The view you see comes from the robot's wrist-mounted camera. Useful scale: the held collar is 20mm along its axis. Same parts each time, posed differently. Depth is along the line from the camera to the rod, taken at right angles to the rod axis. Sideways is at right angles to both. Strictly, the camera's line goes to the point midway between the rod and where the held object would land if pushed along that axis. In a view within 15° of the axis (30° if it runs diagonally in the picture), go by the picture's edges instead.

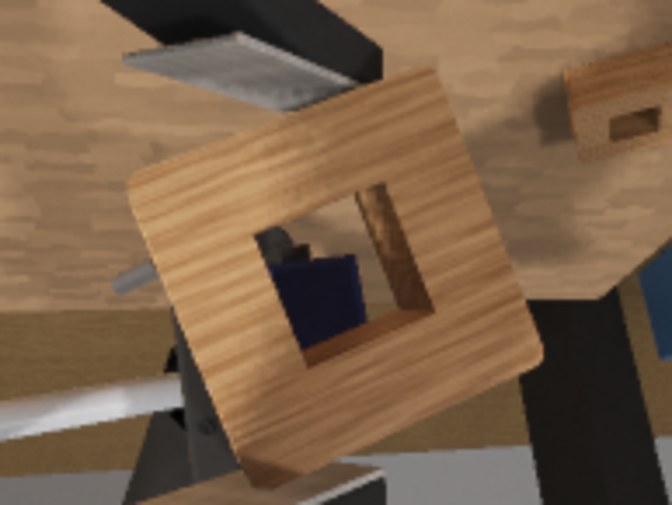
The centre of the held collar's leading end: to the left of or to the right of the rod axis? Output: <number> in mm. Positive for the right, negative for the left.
-1.5
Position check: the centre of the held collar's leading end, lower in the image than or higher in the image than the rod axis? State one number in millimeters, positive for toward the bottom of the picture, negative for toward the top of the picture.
-2.0
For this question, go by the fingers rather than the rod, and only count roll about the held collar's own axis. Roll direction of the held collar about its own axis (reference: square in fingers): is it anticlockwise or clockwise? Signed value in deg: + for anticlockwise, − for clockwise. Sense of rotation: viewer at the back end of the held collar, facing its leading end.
22
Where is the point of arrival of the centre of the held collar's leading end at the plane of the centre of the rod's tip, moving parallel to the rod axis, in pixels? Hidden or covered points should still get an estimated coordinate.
(309, 293)

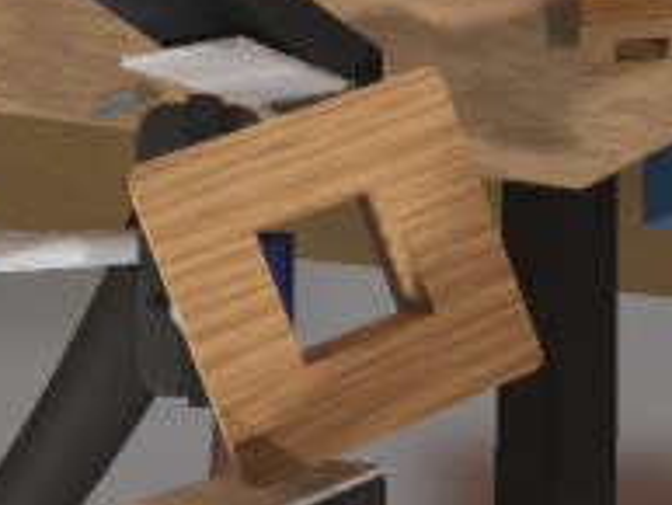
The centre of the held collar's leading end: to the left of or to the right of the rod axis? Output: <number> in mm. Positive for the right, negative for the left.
10.2
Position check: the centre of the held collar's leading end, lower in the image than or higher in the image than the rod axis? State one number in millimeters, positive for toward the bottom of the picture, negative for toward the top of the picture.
-0.6
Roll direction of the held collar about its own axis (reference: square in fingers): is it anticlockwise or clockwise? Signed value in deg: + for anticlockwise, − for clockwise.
20
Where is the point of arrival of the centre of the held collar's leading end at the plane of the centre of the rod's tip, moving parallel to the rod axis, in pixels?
(301, 277)

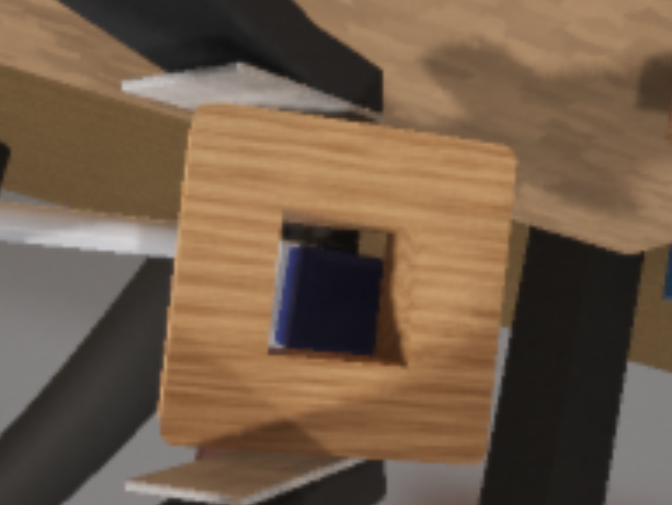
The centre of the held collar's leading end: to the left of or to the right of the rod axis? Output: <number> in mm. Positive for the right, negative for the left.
-5.9
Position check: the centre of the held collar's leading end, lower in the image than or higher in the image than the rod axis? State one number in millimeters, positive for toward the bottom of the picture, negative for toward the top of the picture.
-3.1
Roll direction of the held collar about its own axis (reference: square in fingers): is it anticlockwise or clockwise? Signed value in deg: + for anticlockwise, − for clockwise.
-7
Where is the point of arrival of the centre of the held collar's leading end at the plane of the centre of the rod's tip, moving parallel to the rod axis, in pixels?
(316, 288)

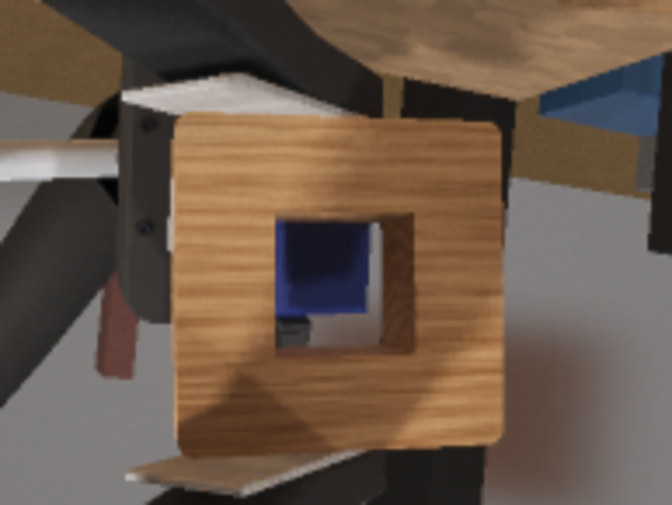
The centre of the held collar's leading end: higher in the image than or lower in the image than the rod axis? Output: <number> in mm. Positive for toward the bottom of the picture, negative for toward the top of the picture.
3.1
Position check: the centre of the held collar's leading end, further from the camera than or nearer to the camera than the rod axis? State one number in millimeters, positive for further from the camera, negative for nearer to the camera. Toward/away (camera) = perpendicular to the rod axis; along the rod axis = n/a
-5.9
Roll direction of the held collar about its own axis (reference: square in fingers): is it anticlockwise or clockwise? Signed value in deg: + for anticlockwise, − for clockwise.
0
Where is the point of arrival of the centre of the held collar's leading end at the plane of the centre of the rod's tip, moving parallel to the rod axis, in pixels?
(293, 271)

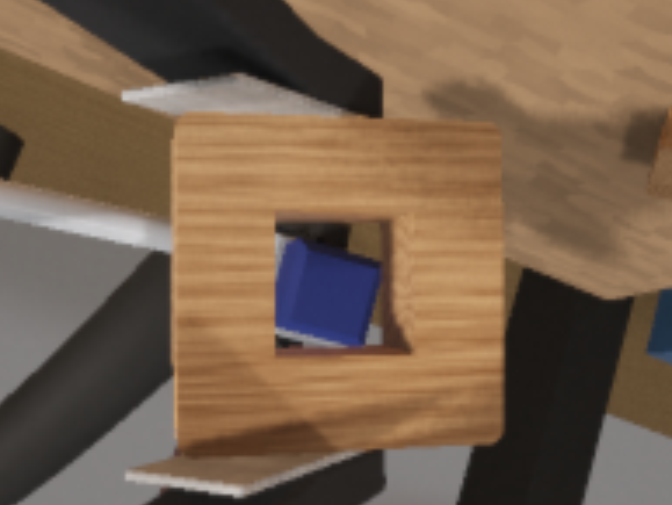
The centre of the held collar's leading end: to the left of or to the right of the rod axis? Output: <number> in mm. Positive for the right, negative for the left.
-7.7
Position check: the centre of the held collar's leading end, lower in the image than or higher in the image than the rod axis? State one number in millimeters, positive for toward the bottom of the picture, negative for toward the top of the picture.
-2.0
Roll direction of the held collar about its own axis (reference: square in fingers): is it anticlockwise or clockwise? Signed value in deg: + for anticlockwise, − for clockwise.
0
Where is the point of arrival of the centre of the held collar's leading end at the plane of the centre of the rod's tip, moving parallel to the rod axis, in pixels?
(295, 284)

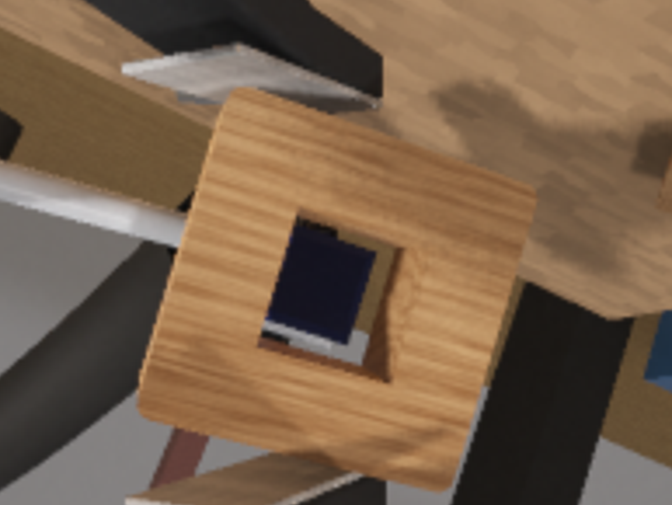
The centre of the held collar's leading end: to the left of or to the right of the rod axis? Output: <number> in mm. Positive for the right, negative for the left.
-1.9
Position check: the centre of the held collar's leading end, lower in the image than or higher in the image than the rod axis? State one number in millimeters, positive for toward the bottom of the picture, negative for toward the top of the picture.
0.9
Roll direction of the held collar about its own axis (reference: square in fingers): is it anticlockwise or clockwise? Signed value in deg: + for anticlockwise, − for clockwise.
-17
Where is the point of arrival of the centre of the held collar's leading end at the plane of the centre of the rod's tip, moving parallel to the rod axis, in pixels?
(308, 288)

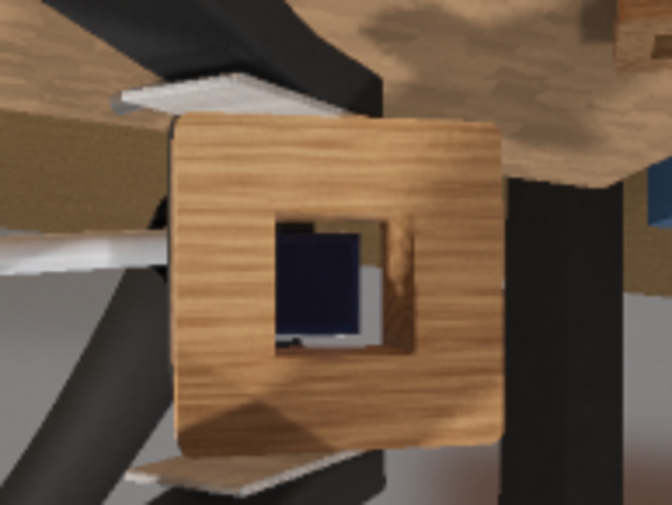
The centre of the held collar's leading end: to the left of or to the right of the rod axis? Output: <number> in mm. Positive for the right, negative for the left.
0.0
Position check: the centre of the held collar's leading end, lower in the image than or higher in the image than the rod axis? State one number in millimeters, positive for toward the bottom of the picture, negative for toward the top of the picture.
0.0
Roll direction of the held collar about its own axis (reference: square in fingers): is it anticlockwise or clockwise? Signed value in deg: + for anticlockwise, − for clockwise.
0
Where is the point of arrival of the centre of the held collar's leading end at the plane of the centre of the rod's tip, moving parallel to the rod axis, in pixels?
(312, 284)

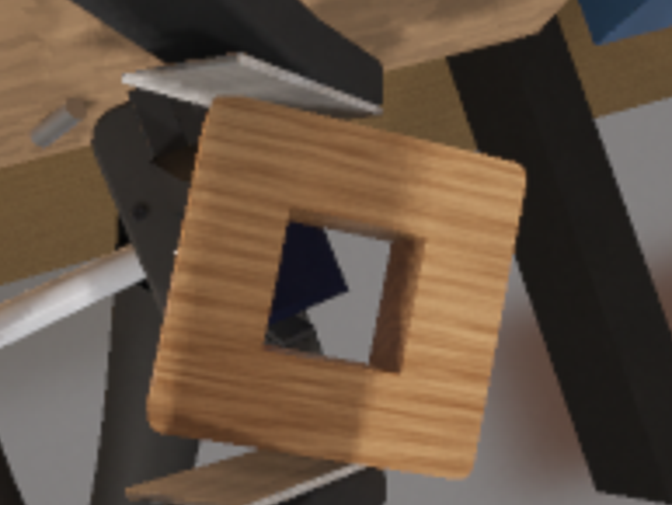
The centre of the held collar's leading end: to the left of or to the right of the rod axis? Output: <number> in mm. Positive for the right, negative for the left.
6.2
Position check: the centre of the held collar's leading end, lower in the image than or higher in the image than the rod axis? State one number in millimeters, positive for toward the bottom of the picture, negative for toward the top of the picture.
5.0
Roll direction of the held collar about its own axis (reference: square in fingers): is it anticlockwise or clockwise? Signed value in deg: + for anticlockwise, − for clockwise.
-12
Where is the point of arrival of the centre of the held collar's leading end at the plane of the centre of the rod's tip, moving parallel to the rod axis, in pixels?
(318, 291)
